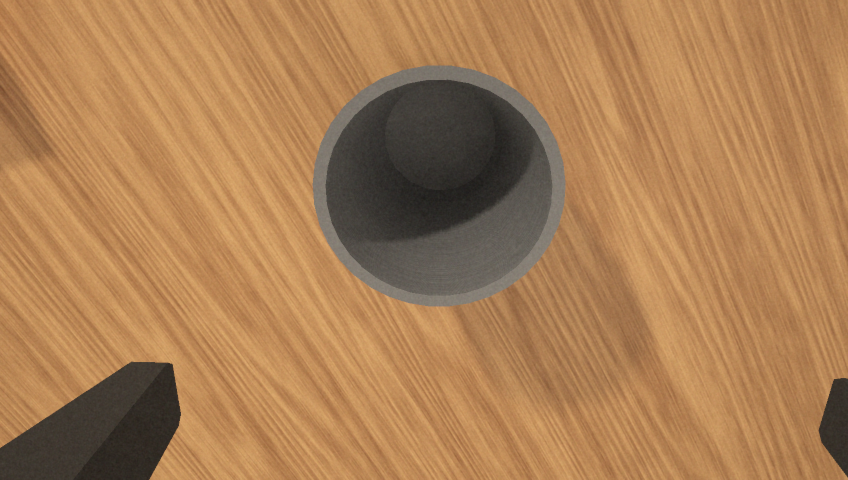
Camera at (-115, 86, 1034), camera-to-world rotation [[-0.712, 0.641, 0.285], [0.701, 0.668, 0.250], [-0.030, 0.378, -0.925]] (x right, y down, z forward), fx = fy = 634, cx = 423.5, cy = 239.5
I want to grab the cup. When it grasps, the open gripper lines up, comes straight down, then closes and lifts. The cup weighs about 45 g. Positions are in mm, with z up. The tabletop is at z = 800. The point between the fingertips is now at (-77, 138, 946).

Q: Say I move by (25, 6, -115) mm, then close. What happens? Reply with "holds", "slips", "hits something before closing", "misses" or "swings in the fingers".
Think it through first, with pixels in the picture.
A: Open fingertips: (276, 244) and (586, 250)
Their height above the table: 31 mm
Way in: clear.
The fingers overlap it by 41 mm from their tips.
They meet a corner or a slope.
That's too steep for friction to hold.
Answer: slips

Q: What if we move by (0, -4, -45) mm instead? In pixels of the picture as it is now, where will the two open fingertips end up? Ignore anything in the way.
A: (237, 263) and (705, 272)

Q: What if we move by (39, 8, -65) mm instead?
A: (205, 348) and (587, 357)
